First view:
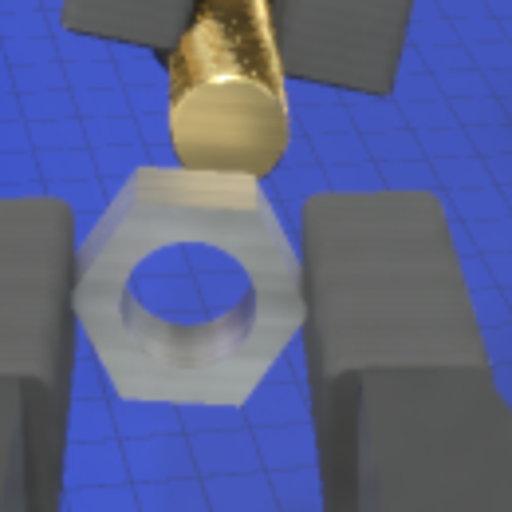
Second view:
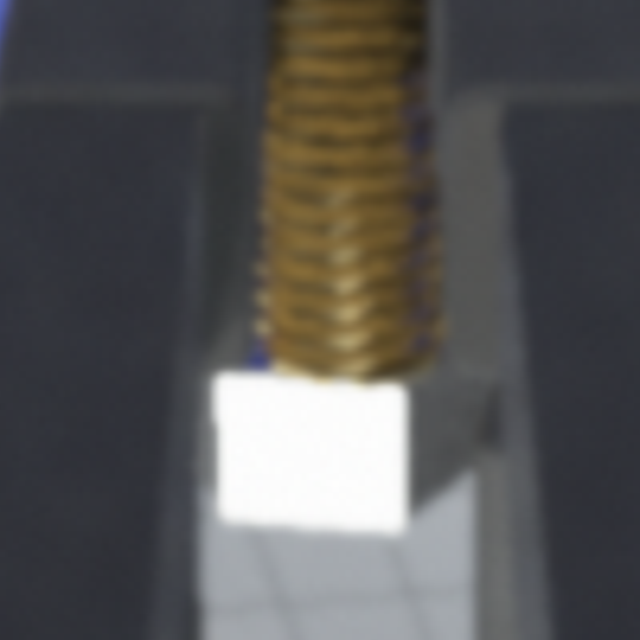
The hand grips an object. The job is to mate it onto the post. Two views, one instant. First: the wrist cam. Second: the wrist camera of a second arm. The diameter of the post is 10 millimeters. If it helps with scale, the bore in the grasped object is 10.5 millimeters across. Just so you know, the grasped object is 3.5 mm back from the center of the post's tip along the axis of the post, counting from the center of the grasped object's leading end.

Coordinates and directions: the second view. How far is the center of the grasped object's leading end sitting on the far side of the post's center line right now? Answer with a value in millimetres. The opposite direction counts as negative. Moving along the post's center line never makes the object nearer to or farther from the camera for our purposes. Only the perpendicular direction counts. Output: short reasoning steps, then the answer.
The second view: leading end at [332, 297], post at [355, 344]
The first view: leading end at [188, 263], post at [229, 133]
Let g be the gap along the axis, d the offset away from the second view's camera, and s the offset to the right in the second view
s ≈ -1.1 mm
In the second view it looks -2.5 mm out along the axis: 0.85 g - 0.53 d = -2.5
In the first view it looks 10.1 mm out along the axis: 0.32 g + 0.91 d + 0.27 s = 10.1
Solving: g = 3.4 mm, d = 10.2 mm
Answer: 10.2
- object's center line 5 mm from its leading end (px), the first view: [188, 288]
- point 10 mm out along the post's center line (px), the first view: [232, 176]
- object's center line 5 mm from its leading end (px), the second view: [333, 378]
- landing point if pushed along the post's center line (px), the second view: [331, 239]
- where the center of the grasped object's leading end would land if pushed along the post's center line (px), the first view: [188, 247]

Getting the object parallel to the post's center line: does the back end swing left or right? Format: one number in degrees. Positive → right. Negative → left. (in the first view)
0
